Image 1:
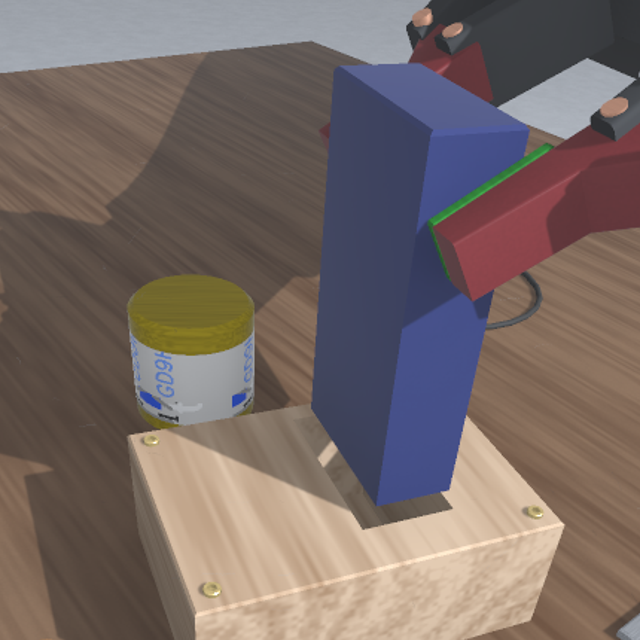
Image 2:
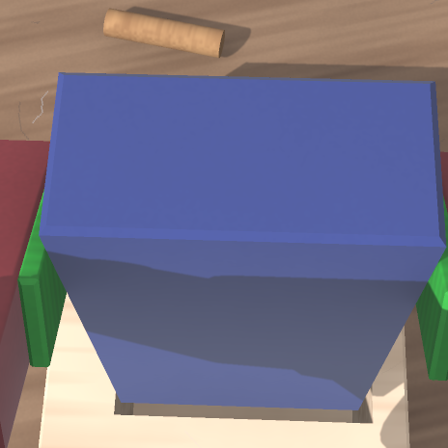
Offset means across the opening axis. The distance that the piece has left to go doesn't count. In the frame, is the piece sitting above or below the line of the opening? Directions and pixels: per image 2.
Below
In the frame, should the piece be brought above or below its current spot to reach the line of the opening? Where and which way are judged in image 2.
Above
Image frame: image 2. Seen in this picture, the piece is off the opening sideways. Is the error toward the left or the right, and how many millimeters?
Toward the left, 1 mm
